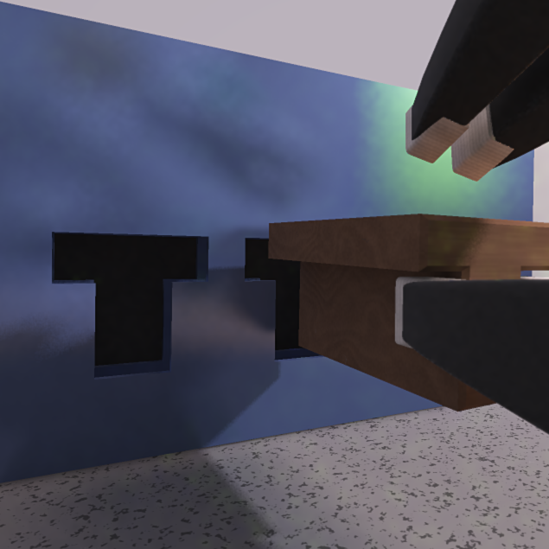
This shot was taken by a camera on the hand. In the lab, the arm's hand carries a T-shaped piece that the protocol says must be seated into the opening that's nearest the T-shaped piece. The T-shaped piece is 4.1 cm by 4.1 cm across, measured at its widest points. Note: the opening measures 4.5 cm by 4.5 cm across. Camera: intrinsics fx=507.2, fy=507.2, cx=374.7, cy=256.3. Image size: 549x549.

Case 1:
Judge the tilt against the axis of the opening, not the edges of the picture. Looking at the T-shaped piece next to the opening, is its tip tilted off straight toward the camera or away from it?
Its tip is tilted off toward the camera.

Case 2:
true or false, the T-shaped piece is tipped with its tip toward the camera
true

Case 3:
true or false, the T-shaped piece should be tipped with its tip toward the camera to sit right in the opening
false

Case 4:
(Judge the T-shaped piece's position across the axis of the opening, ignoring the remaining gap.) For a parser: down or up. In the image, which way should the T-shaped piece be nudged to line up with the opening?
down
